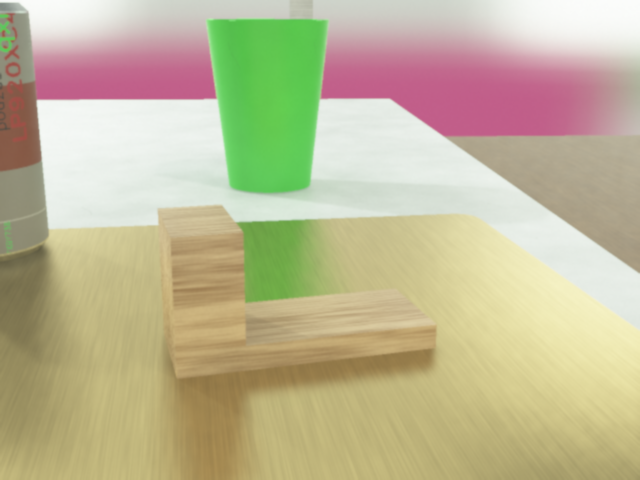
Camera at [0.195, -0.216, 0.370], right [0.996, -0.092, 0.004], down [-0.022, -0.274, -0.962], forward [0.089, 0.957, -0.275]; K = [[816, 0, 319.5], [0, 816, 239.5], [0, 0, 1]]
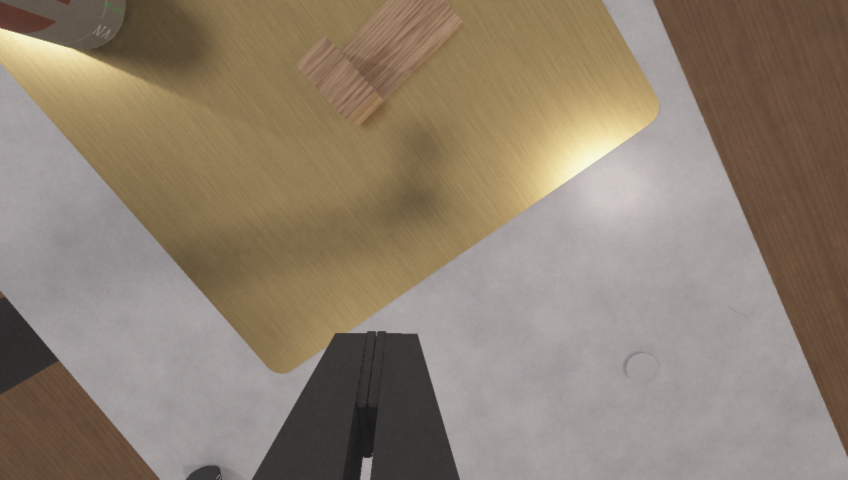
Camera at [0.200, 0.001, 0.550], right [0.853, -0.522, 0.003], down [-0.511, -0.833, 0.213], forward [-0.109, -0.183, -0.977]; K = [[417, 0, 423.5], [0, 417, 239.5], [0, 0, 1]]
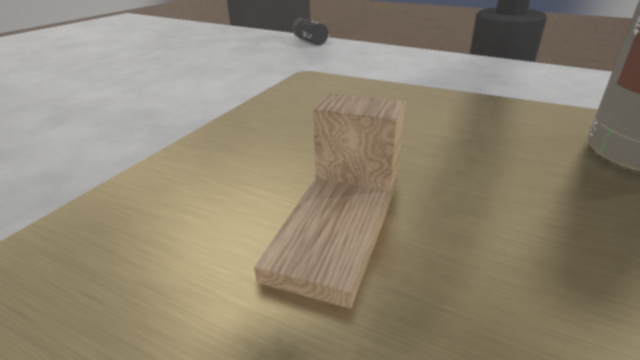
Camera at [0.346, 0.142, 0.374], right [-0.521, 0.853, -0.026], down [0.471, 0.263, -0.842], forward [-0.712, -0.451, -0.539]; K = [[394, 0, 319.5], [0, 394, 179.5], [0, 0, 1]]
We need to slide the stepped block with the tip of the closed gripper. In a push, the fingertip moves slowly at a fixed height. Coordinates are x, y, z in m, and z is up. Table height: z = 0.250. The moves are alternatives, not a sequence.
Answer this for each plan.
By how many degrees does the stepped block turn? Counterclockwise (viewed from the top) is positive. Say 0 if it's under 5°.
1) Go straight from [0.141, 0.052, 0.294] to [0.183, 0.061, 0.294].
0
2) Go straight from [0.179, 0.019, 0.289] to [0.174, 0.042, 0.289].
-15
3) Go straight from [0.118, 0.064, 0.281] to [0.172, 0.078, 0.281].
-18
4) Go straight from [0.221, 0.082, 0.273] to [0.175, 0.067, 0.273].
30
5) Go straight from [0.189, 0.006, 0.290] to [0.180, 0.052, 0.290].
-22
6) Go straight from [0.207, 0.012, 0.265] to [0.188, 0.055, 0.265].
-23
